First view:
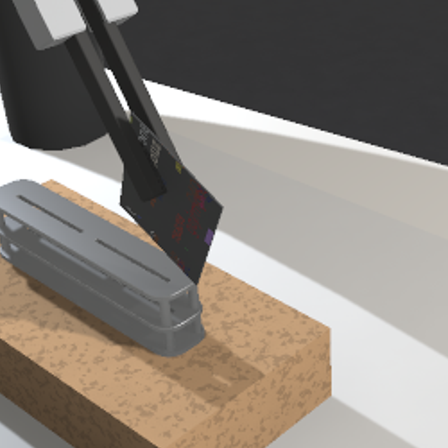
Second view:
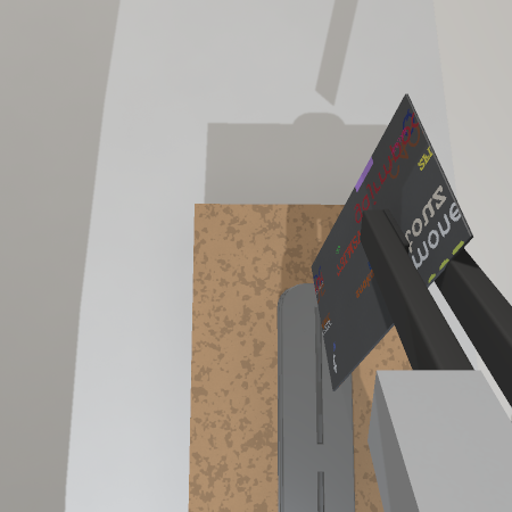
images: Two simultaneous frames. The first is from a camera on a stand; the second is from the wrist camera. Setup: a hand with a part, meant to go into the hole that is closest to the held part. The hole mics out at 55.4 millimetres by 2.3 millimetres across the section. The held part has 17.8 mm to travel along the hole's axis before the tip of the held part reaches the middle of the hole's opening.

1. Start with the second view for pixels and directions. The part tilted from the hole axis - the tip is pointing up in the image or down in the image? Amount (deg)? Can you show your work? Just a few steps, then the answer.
Tip at (321, 323)
50 mm back along its center line: (376, 242)
If it were straight, that would be at (347, 330)
The difference has a component of 88.4 px up in the image
At about 3.38 px/mm, that's 88.4 / 3.38 = 26.2 mm
Its tail end leans asin(26.2 / 50) = 32° that way, so its tip points down in the image
Final answer: down, 32 degrees
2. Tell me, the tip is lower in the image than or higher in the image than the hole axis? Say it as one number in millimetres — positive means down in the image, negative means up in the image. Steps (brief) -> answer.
Tip at (321, 323), hole at (319, 374)
Gap along the axis ≈ 17.8 mm
Pushed straight in, it lands at (315, 321)
Its miss has a component of 52.7 px up in the image
Scale that way ≈ 2.43 px/mm
Offset = 52.7 / 2.43 = 21.7 mm
Final answer: -21.7
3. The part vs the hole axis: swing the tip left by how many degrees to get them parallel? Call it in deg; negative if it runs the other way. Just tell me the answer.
-13
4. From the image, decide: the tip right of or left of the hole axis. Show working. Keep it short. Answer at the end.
Tip at (321, 323), hole at (319, 374)
Gap along the axis ≈ 17.8 mm
Pushed straight in, it lands at (315, 321)
Its miss has a component of 2.7 px left
Scale that way ≈ 2.37 px/mm
Offset = 2.7 / 2.37 = 1.1 mm
Final answer: left
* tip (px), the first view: (158, 244)
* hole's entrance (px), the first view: (131, 259)
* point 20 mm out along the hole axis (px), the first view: (126, 225)
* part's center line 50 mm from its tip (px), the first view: (168, 198)
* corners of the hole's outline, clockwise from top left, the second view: (315, 307), (320, 307), (323, 444), (317, 444)
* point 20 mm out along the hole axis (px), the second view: (326, 382)
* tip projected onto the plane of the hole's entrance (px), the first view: (162, 275)
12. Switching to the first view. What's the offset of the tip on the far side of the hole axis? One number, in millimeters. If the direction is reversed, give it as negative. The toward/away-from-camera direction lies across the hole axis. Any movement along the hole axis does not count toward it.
-16.8
